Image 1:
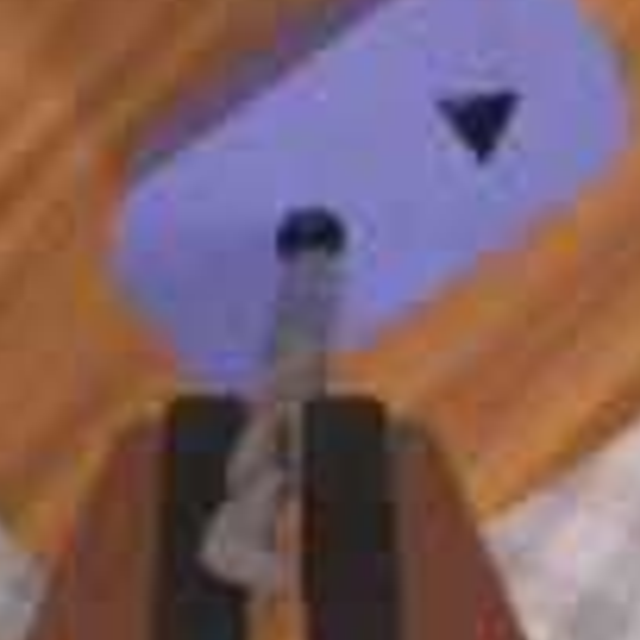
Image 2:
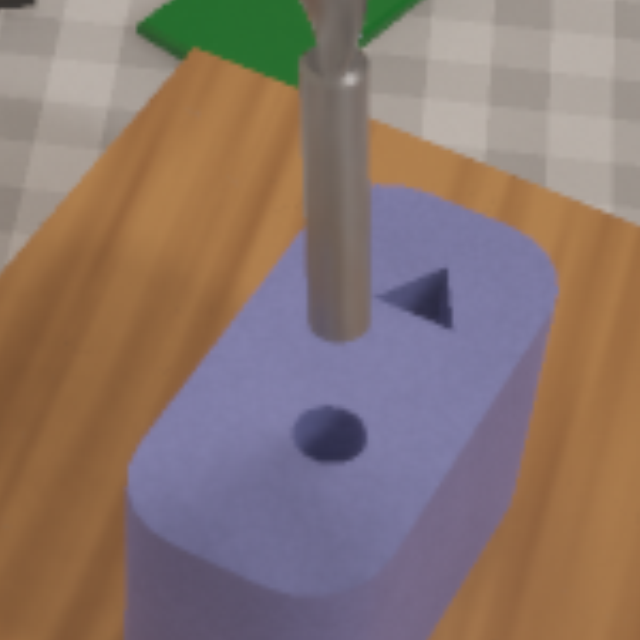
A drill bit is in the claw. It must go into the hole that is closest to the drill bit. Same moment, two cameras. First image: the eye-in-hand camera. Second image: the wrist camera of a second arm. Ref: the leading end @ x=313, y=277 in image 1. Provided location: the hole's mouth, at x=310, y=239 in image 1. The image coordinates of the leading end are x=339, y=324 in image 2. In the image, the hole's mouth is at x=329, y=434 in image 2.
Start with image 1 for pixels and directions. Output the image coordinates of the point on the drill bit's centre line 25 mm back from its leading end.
x=292, y=367

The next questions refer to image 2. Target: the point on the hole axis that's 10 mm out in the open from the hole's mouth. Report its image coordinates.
x=339, y=352

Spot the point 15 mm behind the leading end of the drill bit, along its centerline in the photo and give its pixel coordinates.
x=336, y=181

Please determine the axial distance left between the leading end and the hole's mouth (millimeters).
12.7

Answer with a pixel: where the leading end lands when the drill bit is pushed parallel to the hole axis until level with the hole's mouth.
x=327, y=429

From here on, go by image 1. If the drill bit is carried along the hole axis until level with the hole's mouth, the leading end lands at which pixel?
x=310, y=233

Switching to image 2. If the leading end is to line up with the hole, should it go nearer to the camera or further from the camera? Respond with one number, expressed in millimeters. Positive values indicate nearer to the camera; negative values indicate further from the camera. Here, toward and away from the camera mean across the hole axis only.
0.5

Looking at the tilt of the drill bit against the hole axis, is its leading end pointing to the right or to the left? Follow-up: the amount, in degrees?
6° right

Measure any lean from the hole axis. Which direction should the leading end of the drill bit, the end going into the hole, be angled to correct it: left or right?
left

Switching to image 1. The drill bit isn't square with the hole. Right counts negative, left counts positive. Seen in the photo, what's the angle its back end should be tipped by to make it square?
-4°

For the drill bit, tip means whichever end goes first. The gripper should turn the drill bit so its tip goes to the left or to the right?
So the tip goes to the left.
